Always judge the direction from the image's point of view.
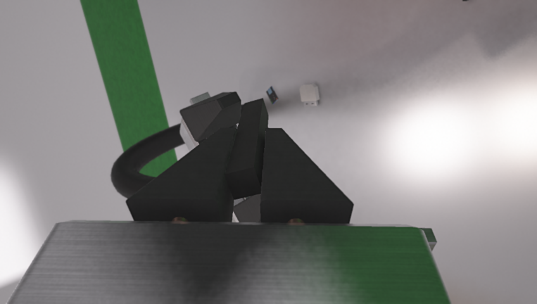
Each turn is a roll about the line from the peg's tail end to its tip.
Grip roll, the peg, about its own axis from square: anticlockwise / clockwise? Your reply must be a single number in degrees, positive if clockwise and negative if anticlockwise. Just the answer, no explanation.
-16
